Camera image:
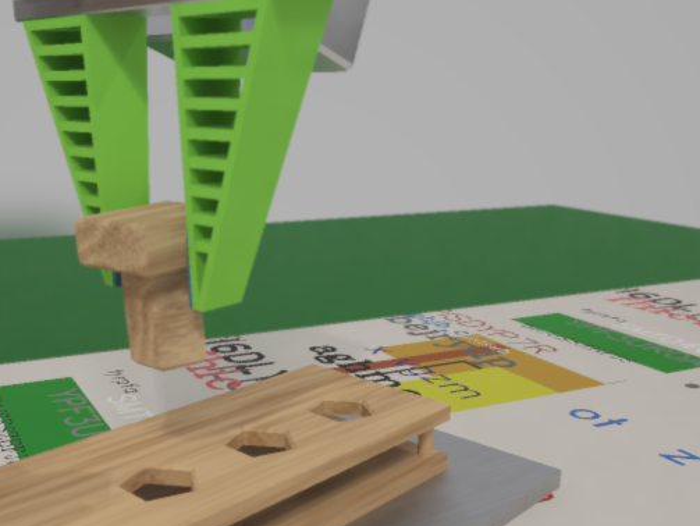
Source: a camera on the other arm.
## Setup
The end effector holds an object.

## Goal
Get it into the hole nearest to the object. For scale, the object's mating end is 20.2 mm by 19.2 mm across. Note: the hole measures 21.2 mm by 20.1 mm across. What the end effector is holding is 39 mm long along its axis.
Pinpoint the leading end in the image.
(172, 359)
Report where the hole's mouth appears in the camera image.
(159, 480)
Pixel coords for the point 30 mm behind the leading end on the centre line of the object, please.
(160, 247)
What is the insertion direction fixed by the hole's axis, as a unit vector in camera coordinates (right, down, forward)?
[-0.01, 0.96, 0.27]
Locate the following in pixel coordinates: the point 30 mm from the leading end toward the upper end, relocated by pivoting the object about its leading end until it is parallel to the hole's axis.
(169, 246)
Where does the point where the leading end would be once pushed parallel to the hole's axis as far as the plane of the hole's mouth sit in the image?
(175, 474)
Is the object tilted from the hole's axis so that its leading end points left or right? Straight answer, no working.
Right
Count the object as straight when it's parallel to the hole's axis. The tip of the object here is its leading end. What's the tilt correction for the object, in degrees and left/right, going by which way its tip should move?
4.5° left
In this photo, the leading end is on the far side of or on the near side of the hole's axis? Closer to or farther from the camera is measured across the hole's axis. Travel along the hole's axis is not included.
Far side
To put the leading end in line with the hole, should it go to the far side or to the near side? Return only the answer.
Near side
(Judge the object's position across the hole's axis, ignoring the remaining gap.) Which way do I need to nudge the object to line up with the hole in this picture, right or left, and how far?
Left, 4.4 mm
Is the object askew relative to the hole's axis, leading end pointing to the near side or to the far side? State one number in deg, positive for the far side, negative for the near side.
0.4
